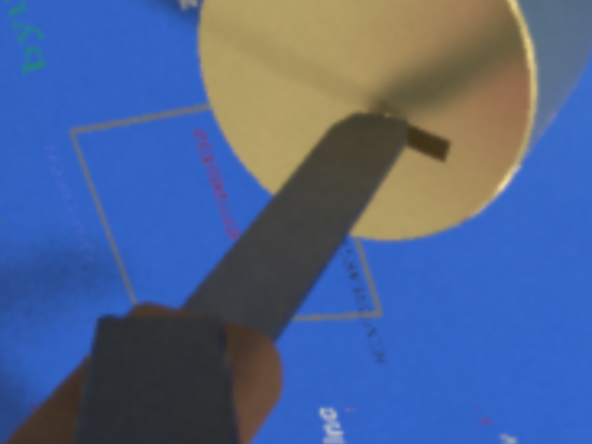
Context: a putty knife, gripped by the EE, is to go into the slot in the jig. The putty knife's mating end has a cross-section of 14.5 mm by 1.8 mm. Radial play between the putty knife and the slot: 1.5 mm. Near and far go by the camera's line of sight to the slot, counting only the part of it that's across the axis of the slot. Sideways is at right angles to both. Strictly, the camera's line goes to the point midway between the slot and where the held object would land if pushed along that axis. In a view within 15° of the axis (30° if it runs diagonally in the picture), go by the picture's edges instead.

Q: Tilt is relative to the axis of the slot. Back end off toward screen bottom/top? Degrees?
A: Toward screen bottom, 6.6°
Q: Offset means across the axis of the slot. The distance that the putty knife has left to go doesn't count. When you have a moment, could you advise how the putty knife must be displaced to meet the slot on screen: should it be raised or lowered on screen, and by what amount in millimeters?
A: Lowered, 6 mm
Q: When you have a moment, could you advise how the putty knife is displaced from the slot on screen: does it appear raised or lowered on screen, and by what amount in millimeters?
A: Raised, 6 mm
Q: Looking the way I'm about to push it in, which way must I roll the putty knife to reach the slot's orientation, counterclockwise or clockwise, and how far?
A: Clockwise, 11.8°.
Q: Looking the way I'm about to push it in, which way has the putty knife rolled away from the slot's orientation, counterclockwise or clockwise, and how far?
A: Counterclockwise, 11.8°.
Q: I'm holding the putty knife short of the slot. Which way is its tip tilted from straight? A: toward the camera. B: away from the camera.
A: B
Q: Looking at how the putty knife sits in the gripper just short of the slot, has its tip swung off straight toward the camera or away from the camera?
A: Its tip has swung 2.2° away from the camera.
